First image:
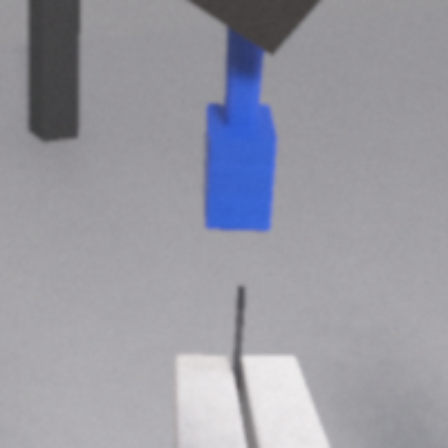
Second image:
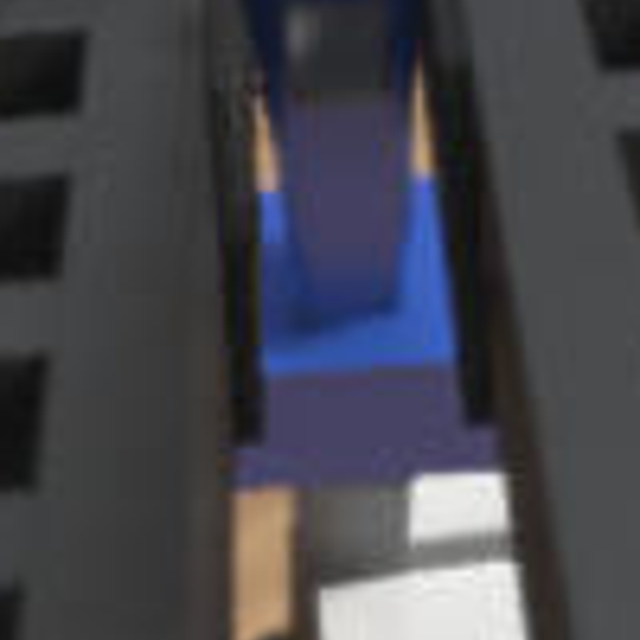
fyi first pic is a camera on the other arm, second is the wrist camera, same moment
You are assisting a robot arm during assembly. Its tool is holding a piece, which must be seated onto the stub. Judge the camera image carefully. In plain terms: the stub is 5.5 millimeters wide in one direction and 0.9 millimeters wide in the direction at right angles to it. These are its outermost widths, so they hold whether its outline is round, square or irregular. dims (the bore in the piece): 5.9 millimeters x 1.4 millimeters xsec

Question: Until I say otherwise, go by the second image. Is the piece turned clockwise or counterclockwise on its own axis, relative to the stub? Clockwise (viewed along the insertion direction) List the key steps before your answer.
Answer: Across its leading end, its midline runs from [216, 405] to [507, 382]
Matched to the stub, that would run from [216, 397] to [507, 390]
So it's rolled about 3° counterclockwise
So: Counterclockwise

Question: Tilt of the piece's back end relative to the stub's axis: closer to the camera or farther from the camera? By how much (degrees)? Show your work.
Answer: Leading end at [361, 394]
30 mm back along its center line: [335, 35]
If it were straight, that would be at [385, 34]
The difference has a component of 4.9 px closer to the camera
At about 25.95 px/mm, that's 4.9 / 25.95 = 0.2 mm
Its back end leans asin(0.2 / 30) = 0° that way
So: 0 degrees

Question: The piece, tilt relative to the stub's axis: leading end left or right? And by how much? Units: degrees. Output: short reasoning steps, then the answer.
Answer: Leading end at [361, 394]
30 mm back along its center line: [335, 35]
If it were straight, that would be at [385, 34]
The difference has a component of 50.2 px left
At about 28.67 px/mm, that's 50.2 / 28.67 = 1.8 mm
Its back end leans asin(1.8 / 30) = 3° that way, so its leading end points right
So: Right, 3 degrees

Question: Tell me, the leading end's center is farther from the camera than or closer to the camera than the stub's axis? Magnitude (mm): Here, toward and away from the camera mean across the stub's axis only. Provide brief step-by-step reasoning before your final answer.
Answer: The second image: leading end at [361, 394], stub at [352, 479]
The first image: leading end at [235, 210], stub at [241, 297]
Let g be the gap along the axis, d the offset away from the second image's camera, and s the offset to the right in the second image
s ≈ 0.1 mm
In the second image it looks 3.3 mm out along the axis: 0.37 g + 0.93 d = 3.3
In the first image it looks 10.4 mm out along the axis: 0.85 g - 0.03 d - 0.53 s = 10.4
Solving: g = 12.3 mm, d = -1.3 mm
So: Closer, 1.3 mm

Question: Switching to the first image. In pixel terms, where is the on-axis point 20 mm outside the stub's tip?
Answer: [250, 152]

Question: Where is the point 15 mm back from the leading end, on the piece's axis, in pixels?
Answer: [242, 91]

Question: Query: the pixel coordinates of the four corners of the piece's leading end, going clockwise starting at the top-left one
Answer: [202, 189], [263, 191], [270, 232], [204, 230]

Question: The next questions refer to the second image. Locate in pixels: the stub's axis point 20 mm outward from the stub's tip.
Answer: [365, 279]

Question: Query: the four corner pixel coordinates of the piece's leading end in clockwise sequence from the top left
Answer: [212, 318], [497, 295], [516, 473], [220, 497]

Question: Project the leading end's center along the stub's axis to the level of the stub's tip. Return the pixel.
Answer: [353, 510]

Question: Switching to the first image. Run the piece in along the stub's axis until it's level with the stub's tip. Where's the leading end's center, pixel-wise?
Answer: [230, 296]

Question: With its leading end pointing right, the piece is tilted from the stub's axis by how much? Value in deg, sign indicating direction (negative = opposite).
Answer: 0
